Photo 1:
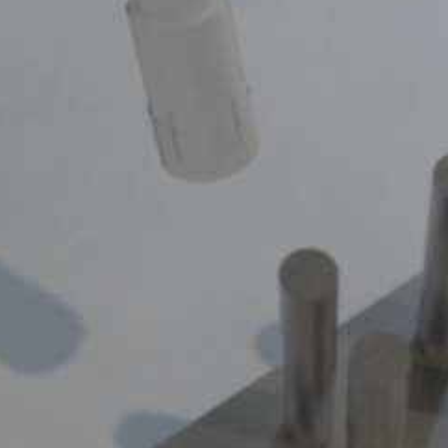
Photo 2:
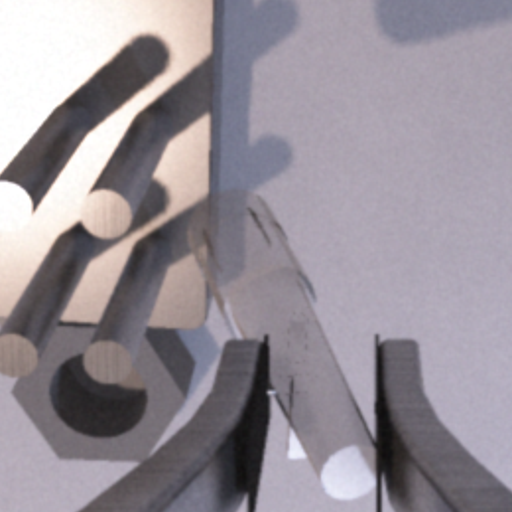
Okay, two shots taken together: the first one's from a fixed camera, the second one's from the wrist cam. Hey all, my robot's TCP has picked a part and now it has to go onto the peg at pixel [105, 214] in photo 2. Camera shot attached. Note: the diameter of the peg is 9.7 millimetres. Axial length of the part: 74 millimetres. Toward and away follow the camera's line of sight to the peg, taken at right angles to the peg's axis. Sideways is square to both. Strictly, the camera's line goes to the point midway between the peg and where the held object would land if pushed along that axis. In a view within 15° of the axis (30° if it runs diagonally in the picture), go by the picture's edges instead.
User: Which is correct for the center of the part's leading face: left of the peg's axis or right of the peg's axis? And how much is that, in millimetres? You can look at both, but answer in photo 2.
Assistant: Right, 22 mm

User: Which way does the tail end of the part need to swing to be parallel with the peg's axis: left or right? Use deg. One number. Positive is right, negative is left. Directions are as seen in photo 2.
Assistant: -19
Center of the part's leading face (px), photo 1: [210, 150]
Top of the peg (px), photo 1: [308, 274]
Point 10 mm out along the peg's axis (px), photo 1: [308, 241]
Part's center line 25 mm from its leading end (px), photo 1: [181, 21]
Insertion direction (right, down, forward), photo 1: [0.02, 0.49, 0.87]
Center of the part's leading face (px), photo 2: [231, 229]
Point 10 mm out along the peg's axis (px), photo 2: [95, 234]
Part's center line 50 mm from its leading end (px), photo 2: [304, 375]
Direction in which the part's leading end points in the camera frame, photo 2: [-0.31, -0.48, 0.82]
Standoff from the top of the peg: 8 mm
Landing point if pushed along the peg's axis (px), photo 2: [235, 214]
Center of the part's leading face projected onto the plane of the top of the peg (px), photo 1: [212, 176]
